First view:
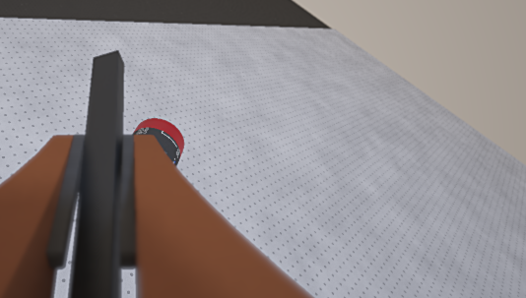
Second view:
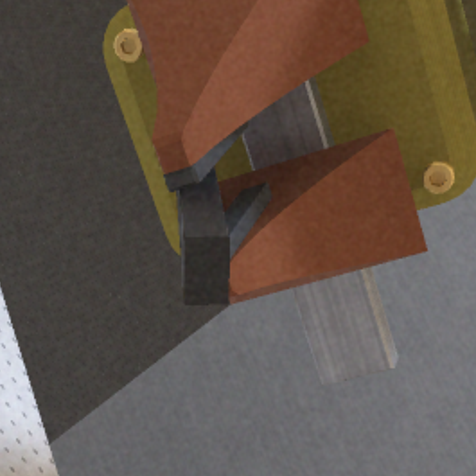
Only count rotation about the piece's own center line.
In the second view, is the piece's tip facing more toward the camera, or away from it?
toward
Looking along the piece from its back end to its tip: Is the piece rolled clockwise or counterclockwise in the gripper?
counterclockwise
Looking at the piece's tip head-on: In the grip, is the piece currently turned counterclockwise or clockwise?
clockwise
